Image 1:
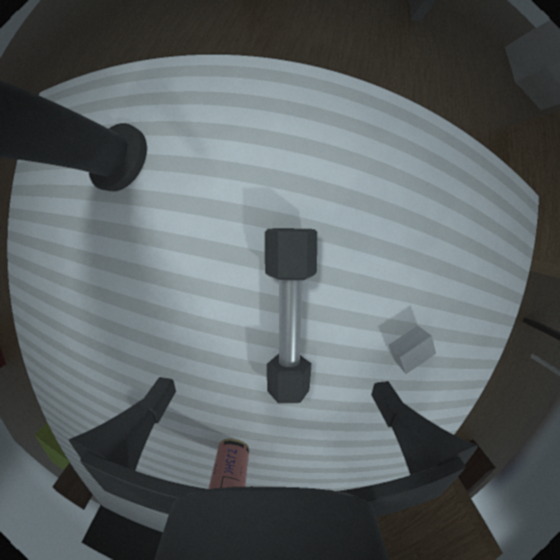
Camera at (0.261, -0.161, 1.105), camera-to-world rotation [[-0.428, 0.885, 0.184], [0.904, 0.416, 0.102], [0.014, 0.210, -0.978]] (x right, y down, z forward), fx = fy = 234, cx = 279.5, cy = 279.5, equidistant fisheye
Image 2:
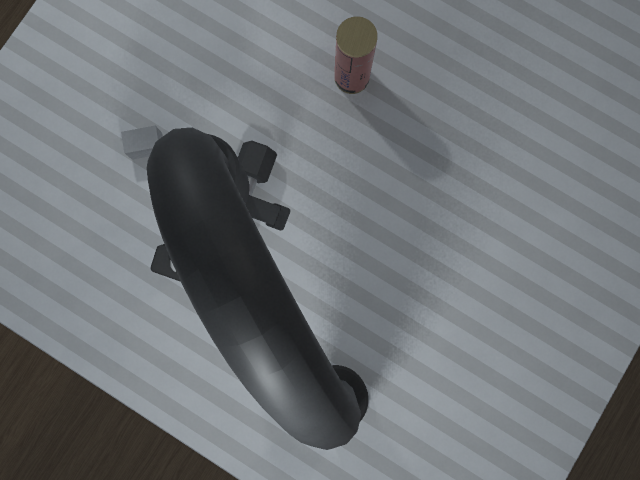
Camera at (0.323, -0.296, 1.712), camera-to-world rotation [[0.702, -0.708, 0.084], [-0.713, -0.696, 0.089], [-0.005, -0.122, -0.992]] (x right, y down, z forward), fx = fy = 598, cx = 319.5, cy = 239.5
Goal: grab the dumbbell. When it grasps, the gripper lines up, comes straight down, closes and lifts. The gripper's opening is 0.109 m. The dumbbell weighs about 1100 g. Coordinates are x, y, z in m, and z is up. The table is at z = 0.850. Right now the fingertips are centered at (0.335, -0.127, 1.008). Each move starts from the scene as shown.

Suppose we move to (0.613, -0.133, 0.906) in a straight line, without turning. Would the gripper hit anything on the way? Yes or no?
Yes

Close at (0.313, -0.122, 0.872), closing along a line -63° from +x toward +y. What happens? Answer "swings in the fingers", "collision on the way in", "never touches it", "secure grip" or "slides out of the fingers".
swings in the fingers

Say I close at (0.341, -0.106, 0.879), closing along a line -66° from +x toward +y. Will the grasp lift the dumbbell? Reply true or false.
false

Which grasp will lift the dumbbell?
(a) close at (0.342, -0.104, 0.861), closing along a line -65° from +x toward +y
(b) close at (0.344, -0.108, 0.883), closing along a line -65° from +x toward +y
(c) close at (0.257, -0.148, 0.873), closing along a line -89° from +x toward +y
(a)
